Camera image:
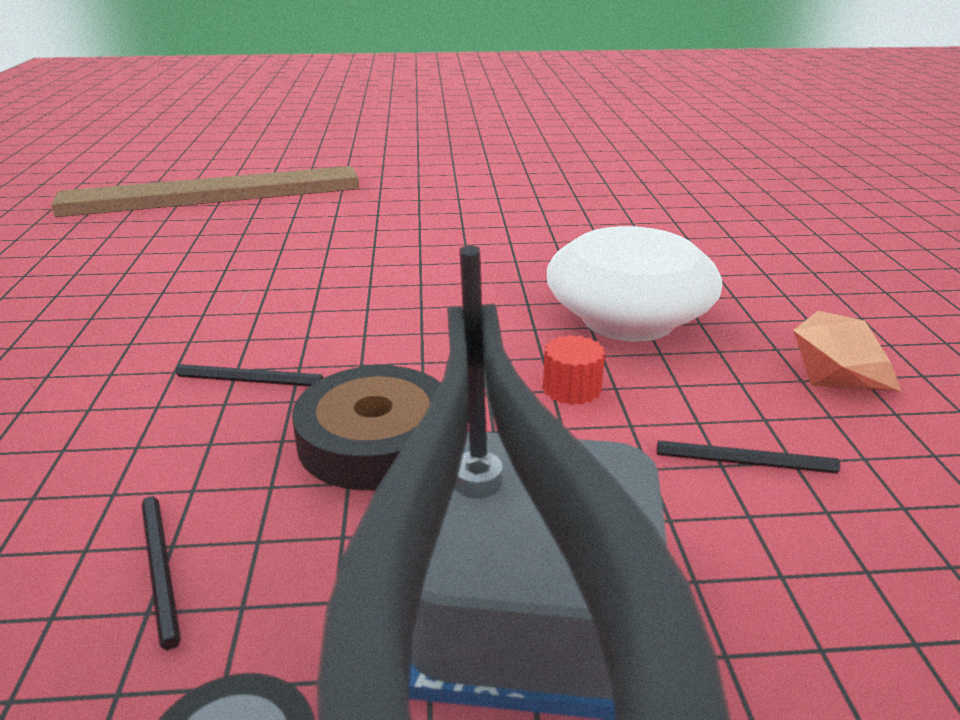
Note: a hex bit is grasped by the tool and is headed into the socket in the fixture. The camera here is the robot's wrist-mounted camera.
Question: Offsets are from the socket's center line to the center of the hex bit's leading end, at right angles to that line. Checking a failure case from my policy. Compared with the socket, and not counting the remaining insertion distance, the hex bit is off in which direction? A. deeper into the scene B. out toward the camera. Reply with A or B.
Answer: A
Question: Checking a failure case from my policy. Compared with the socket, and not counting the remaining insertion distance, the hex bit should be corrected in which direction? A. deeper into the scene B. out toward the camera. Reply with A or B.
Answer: B
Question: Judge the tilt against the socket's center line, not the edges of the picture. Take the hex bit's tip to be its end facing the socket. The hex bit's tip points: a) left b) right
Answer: b
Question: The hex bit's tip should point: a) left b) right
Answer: a
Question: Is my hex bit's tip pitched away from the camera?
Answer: Yes.
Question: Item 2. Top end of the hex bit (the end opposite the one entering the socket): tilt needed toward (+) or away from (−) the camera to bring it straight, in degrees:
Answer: -3.1°
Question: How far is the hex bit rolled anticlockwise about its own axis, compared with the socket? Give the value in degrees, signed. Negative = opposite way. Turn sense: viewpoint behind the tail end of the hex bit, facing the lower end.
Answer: 10.6
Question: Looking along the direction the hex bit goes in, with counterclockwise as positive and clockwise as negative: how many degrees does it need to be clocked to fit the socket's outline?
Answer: -10.6°
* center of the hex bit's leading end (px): [478, 453]
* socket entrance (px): [477, 465]
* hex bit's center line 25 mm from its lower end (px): [474, 363]
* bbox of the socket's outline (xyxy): [466, 458, 488, 473]
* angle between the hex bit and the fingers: 90.0°
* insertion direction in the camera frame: [0.00, 0.86, 0.51]
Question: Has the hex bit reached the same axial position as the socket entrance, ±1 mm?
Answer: yes
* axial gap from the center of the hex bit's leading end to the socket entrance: 0 mm
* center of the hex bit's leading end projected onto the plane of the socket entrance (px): [478, 453]
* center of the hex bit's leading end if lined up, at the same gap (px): [477, 465]
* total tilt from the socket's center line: 3.6°
